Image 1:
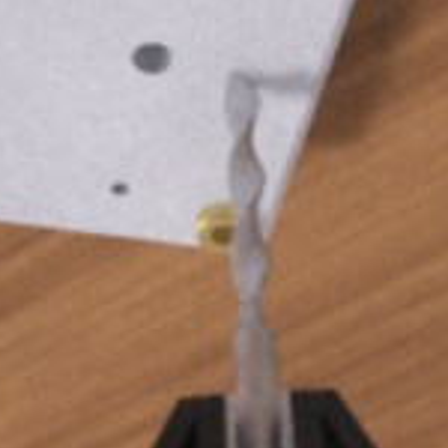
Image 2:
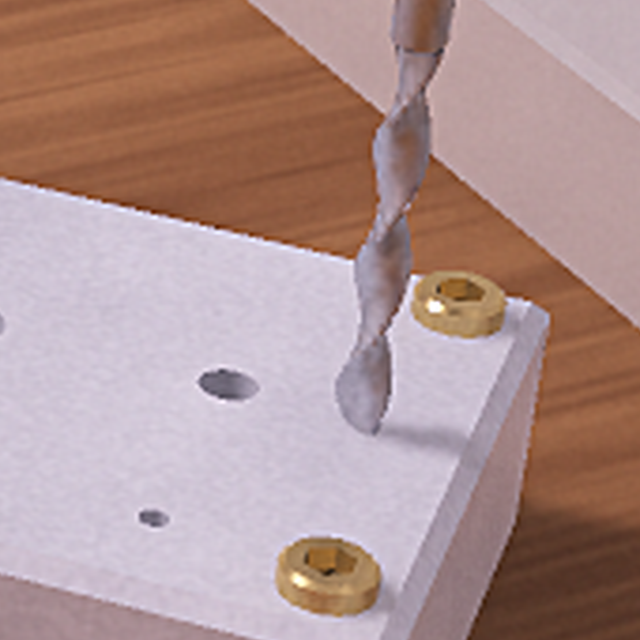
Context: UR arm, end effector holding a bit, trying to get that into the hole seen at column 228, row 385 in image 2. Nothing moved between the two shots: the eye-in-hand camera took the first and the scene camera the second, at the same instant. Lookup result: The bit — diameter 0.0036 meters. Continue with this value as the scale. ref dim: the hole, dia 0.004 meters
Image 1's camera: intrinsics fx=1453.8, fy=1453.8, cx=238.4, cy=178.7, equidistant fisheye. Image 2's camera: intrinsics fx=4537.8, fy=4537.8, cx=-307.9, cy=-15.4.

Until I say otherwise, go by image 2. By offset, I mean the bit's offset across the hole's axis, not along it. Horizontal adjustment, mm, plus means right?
-9 mm

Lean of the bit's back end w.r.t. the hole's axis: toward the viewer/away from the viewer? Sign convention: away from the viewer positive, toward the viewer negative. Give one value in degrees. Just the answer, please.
-5.1

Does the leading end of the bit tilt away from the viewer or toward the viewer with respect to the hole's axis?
away
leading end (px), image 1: (241, 81)
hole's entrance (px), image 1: (152, 58)
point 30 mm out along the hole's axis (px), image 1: (149, 306)
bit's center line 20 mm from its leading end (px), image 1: (250, 250)
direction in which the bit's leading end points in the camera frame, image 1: [-0.04, -0.78, 0.63]
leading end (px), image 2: (358, 420)
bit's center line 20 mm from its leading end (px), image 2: (399, 159)
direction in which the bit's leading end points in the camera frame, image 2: [-0.06, 0.86, 0.51]
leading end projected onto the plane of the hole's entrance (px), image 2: (357, 424)
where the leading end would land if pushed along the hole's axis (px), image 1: (241, 79)
